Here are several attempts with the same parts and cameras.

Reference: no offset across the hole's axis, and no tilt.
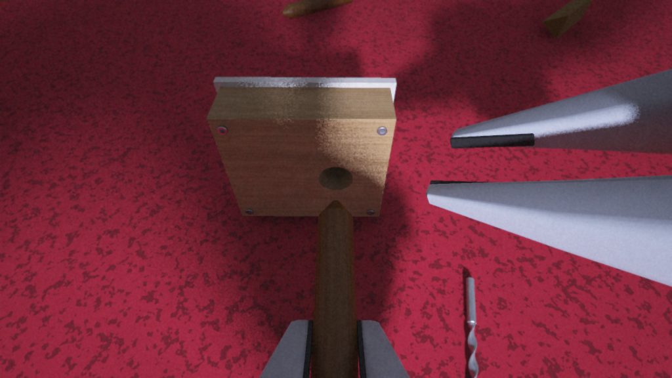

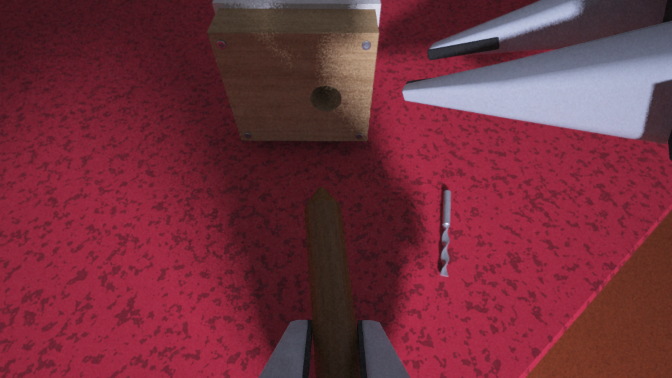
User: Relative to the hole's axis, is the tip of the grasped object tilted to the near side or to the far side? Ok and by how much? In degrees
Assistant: 8° to the near side
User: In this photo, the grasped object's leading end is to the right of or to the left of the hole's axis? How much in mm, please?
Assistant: 0.8 mm left

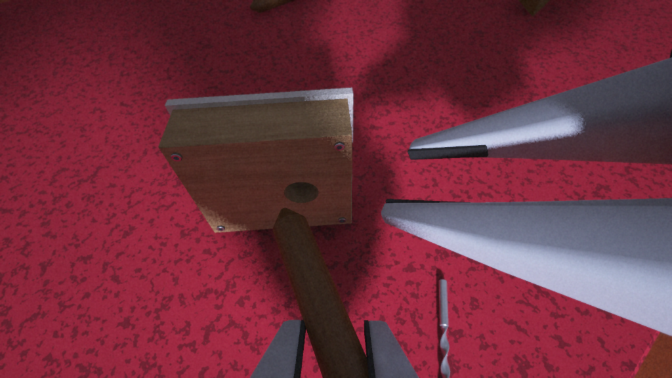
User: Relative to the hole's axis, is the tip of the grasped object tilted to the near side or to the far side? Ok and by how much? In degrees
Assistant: 6° to the far side
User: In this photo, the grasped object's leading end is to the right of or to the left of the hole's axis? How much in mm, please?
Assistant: 8.1 mm left

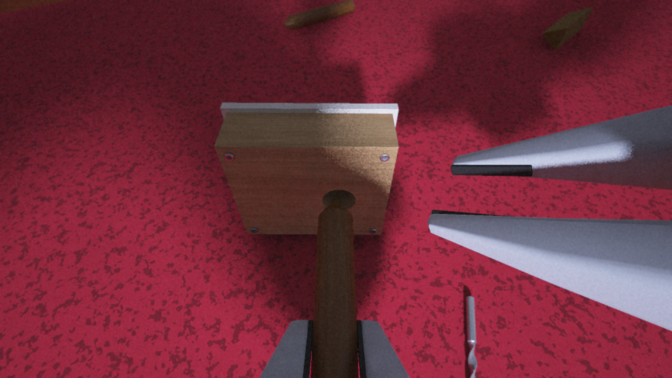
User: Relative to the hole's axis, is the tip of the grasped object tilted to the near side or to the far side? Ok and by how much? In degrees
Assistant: 0°
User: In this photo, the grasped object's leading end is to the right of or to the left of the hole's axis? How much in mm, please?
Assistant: 1.7 mm left

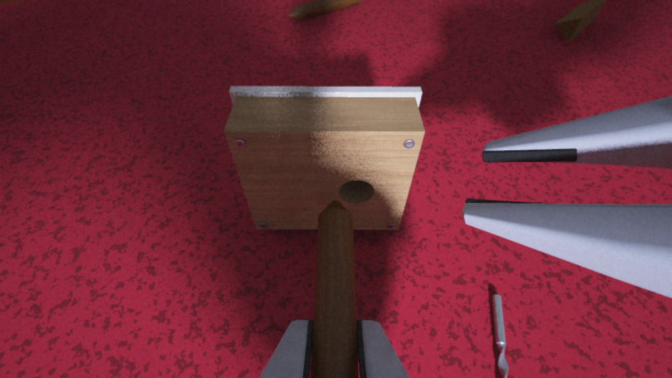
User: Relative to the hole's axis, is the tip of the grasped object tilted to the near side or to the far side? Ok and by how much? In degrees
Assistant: 0°
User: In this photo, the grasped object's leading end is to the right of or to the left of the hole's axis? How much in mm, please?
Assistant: 10.1 mm left

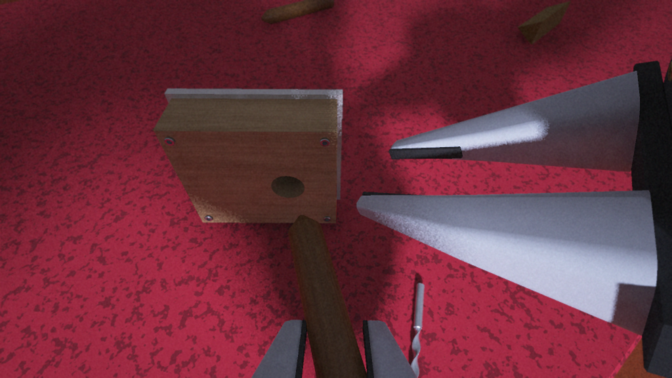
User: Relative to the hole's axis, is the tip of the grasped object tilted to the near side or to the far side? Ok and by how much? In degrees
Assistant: 12° to the far side
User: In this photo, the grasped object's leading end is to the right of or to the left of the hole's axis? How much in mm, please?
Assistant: 8.5 mm right

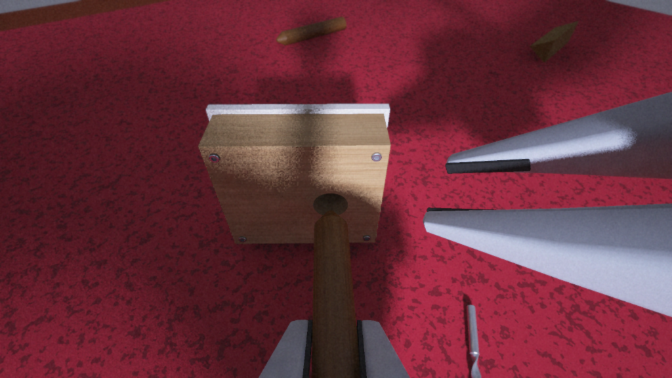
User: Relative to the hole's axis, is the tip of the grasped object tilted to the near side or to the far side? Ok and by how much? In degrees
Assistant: 4° to the far side
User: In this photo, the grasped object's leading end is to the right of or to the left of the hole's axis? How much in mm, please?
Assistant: 0.0 mm

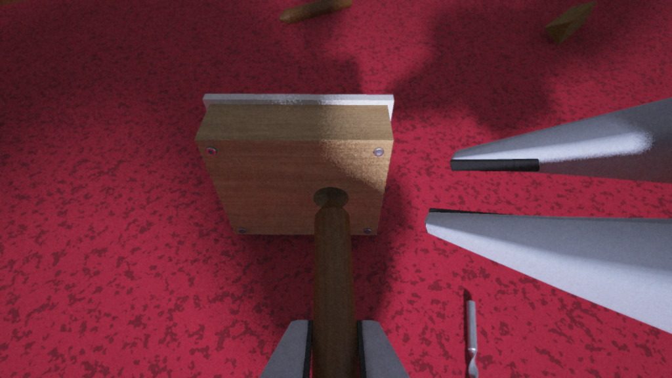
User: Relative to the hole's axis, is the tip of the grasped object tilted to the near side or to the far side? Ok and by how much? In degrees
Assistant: 1° to the near side
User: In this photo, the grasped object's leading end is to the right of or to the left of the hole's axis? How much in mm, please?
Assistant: 0.3 mm right
